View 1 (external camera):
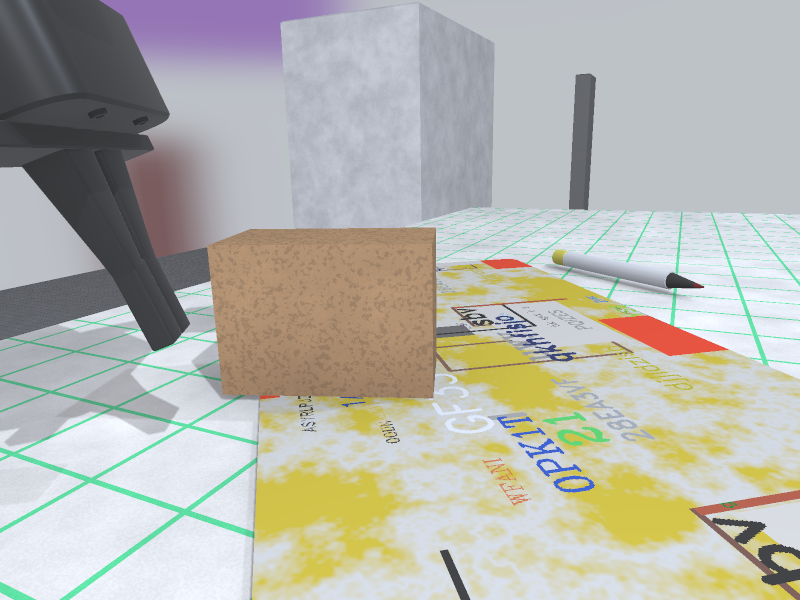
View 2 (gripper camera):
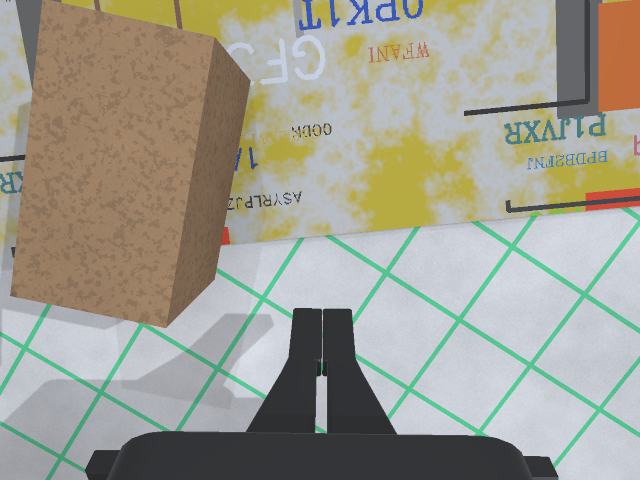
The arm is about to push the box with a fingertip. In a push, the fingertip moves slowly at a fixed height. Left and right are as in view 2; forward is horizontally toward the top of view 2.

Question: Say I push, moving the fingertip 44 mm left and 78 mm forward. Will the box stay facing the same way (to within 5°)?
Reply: No.
